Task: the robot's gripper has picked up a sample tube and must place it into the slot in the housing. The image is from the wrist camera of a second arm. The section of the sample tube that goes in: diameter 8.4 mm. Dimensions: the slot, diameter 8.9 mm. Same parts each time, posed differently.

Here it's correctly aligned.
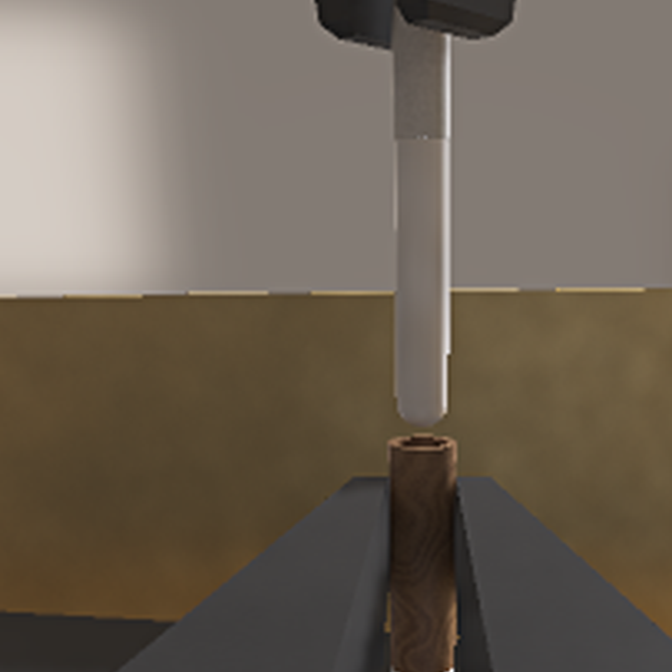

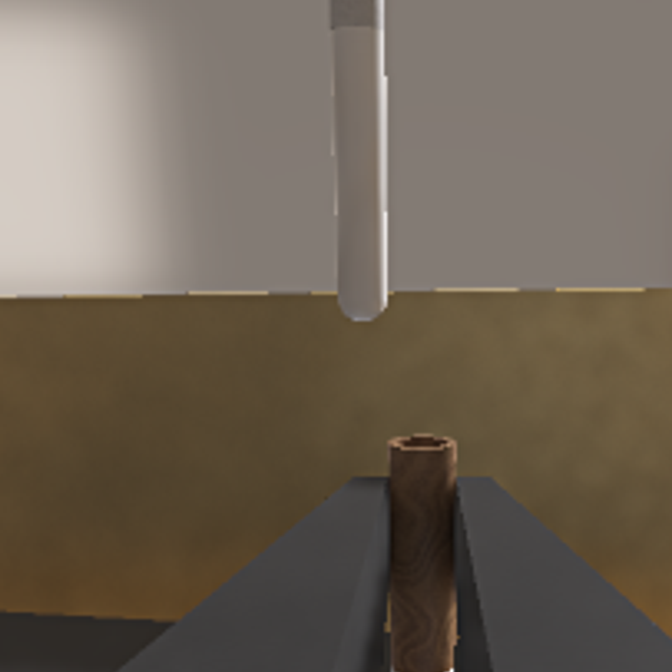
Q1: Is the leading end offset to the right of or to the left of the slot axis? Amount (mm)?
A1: 9.7 mm left

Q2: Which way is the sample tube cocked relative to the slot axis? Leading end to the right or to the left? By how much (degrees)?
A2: 0 deg
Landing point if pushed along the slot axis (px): [365, 433]
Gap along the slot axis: 19.2 mm

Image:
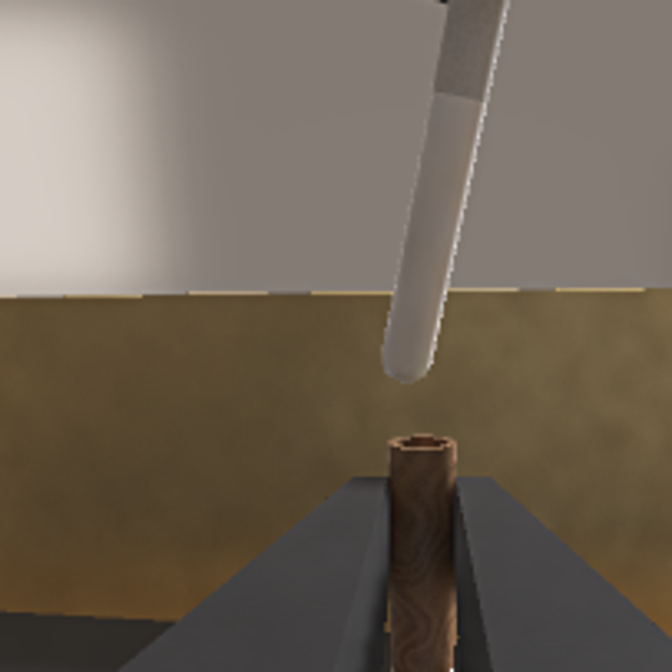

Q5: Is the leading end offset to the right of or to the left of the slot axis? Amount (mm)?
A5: 3.3 mm left

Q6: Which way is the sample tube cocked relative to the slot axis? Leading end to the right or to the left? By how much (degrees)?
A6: 12 deg left
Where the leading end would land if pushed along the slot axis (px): [402, 438]
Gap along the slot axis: 9.8 mm

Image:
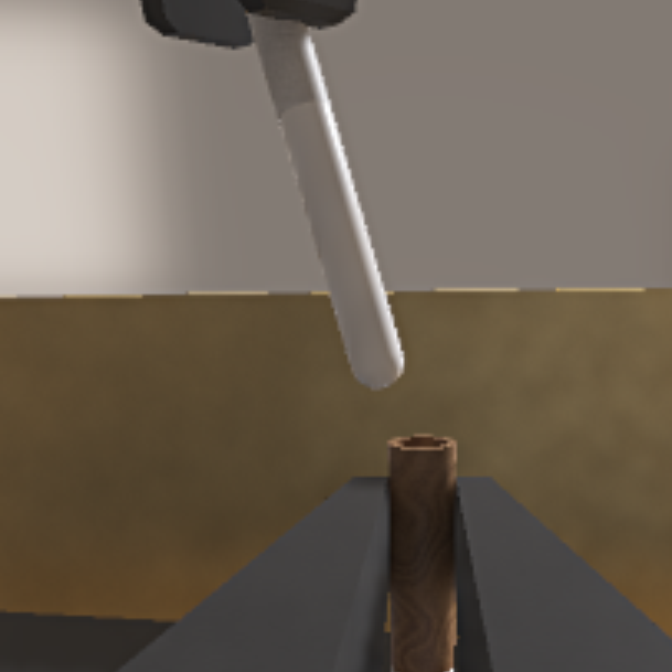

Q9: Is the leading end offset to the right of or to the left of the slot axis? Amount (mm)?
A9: 6.1 mm left

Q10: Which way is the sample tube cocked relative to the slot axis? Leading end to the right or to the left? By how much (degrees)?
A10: 16 deg right
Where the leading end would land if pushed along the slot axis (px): [385, 449]
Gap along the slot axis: 10.0 mm

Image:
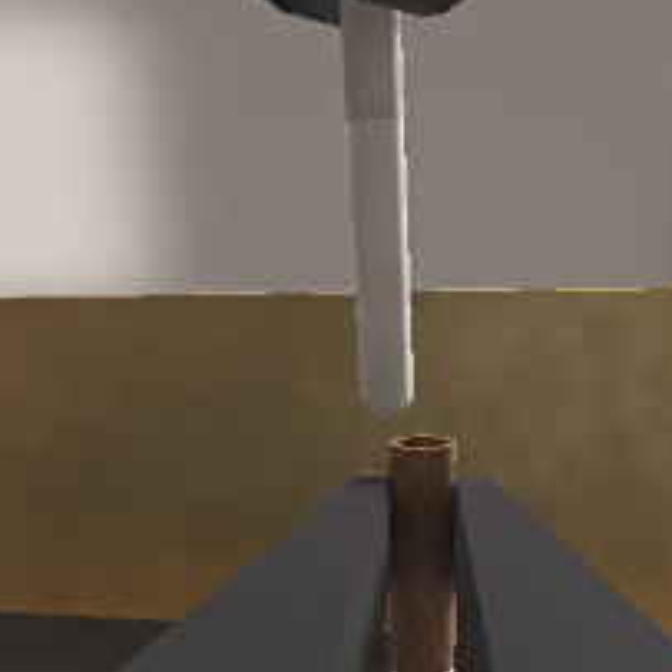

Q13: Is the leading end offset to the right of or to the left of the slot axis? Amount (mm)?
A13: 5.6 mm left

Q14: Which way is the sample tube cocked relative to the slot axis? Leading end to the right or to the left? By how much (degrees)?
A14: 2 deg right
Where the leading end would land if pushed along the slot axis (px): [387, 445]
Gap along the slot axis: 4.9 mm

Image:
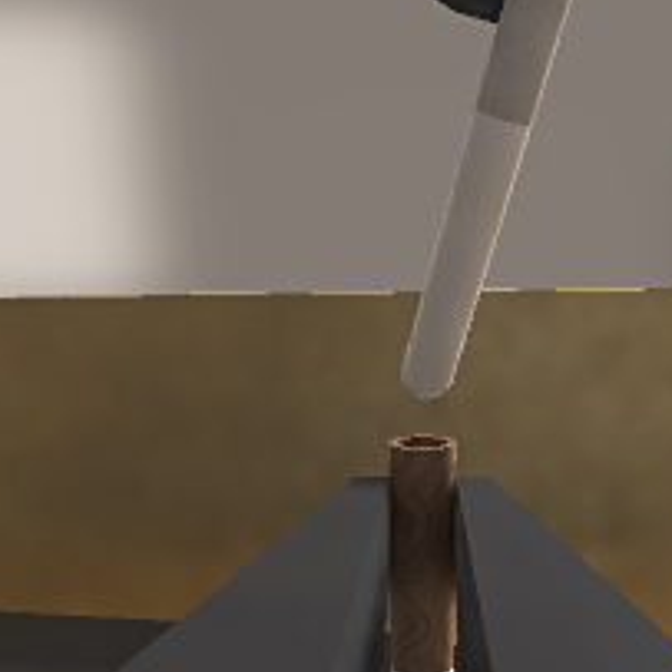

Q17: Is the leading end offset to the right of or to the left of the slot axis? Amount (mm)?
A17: 0.2 mm left

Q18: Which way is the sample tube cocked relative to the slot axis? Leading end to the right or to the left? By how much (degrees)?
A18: 15 deg left
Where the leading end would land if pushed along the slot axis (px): [420, 442]
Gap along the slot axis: 7.8 mm

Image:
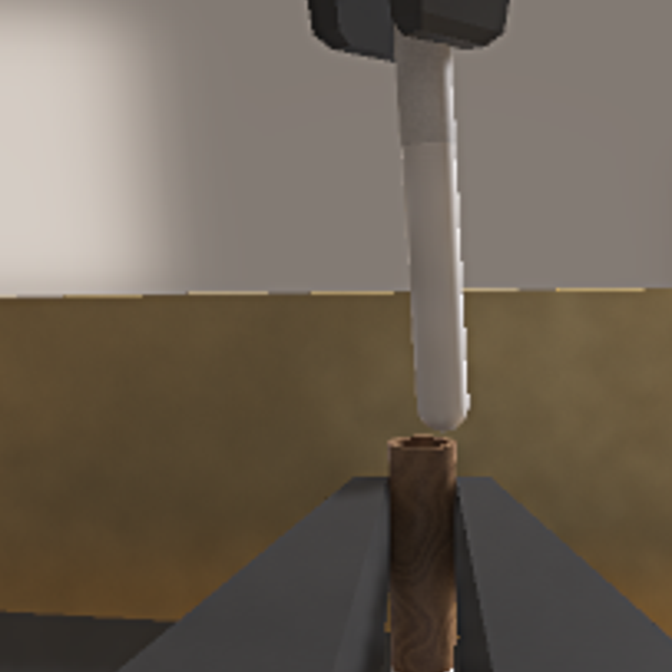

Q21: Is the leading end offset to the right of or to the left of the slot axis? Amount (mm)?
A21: 3.6 mm right

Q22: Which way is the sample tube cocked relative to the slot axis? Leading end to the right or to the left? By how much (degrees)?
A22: 3 deg right
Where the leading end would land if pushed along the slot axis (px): [443, 443]
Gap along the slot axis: 2.2 mm
